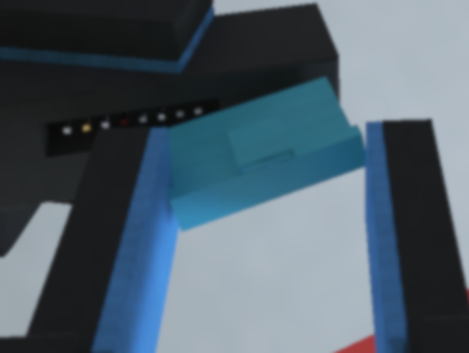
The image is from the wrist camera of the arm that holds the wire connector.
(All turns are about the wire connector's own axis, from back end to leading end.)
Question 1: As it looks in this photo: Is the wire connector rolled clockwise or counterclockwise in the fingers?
counterclockwise

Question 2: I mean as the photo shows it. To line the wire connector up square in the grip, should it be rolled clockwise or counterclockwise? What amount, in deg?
clockwise, 9 deg

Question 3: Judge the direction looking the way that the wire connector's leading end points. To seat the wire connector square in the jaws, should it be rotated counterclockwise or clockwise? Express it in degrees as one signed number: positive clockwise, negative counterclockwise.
9

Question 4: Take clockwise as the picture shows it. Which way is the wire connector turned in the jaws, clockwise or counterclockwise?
counterclockwise
